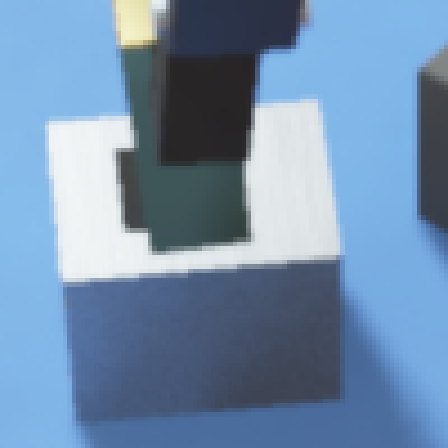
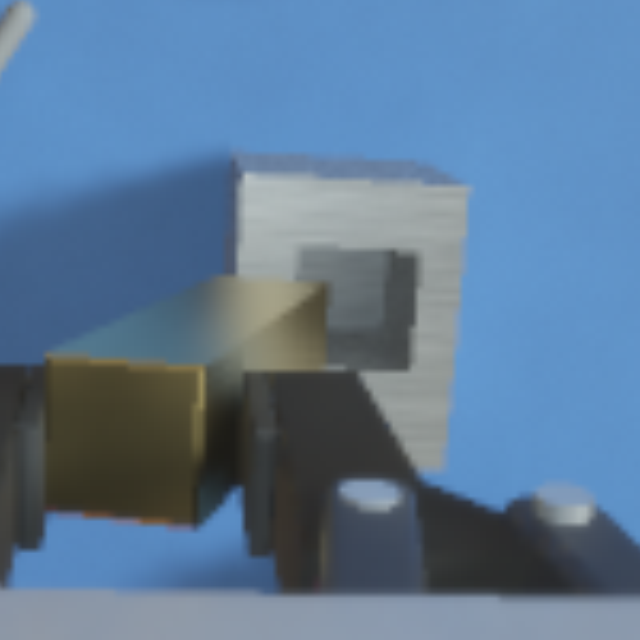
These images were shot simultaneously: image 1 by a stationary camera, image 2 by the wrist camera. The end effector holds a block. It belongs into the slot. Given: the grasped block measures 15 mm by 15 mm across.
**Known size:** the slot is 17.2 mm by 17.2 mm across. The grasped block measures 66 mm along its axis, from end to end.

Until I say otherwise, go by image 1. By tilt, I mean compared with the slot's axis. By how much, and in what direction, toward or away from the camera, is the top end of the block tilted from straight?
16.6° toward the camera

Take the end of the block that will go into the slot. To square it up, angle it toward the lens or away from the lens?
Toward the lens

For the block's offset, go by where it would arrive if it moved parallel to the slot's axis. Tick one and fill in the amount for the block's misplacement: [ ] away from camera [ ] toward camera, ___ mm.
Toward camera, 12.2 mm

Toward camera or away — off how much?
12.2 mm toward the camera.

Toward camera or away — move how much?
12.2 mm away from the camera.

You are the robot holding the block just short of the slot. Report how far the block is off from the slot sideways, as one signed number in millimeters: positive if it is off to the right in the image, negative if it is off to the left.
+2.8 mm

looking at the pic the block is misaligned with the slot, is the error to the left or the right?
to the right

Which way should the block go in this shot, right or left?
It should go left.
